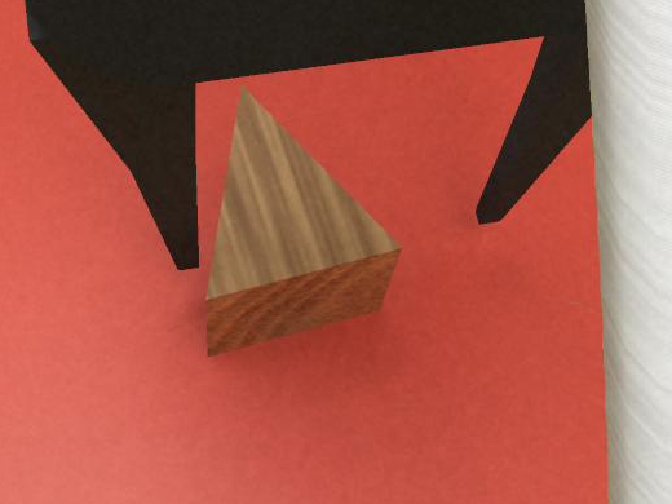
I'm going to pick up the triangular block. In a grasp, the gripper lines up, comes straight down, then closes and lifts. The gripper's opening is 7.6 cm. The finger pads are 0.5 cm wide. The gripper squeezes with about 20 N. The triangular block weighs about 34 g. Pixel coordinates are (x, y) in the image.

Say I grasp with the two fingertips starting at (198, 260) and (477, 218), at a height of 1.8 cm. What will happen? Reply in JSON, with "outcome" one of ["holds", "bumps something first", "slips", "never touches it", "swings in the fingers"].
{"outcome": "holds"}
